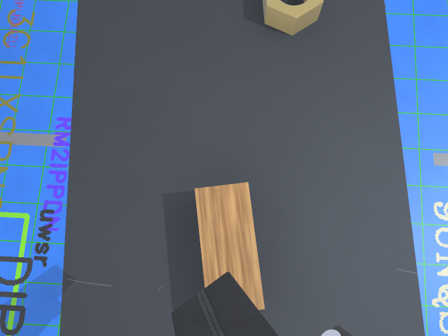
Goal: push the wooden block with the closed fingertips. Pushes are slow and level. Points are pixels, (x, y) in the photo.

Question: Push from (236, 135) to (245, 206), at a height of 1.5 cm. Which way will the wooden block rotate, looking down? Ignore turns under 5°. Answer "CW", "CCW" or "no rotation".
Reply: CW
